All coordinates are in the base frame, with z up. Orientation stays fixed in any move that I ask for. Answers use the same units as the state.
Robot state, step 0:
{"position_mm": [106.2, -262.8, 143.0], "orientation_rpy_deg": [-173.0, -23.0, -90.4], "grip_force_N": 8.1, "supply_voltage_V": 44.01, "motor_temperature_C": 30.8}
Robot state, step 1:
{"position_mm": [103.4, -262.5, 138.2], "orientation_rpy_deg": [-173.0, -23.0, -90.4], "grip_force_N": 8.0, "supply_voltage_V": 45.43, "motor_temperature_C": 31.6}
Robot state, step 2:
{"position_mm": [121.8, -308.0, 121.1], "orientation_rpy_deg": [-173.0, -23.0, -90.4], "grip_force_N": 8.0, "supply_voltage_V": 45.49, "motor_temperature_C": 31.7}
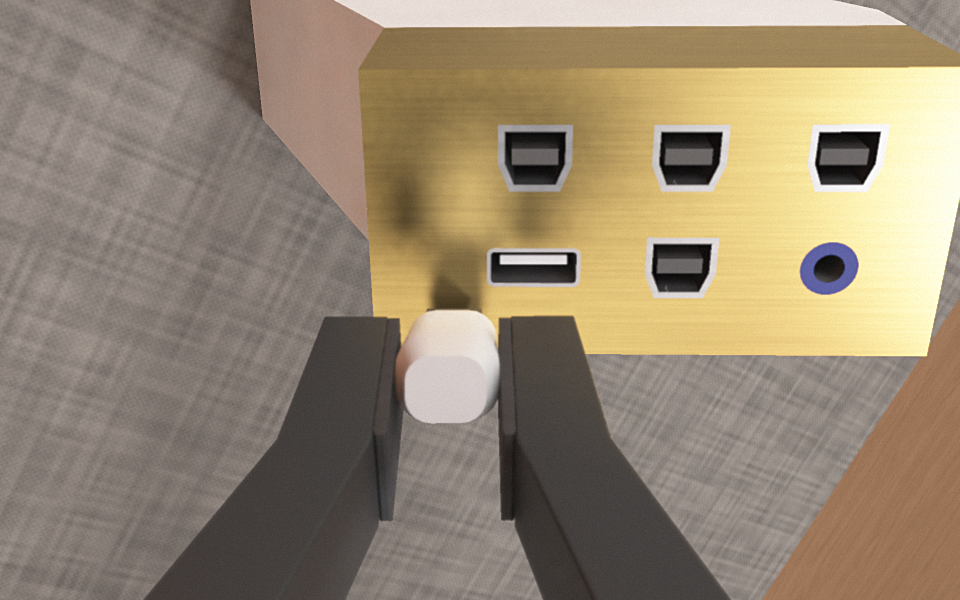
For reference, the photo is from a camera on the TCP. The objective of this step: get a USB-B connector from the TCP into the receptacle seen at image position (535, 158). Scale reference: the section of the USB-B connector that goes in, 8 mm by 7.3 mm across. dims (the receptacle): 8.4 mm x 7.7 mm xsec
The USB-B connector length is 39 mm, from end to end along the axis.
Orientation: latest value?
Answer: [-173.0, -23.0, -90.4]
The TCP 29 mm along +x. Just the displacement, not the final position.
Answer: [29.0, 0.0, 0.0]
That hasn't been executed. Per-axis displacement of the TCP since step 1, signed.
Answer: [18.4, -45.5, -17.1]
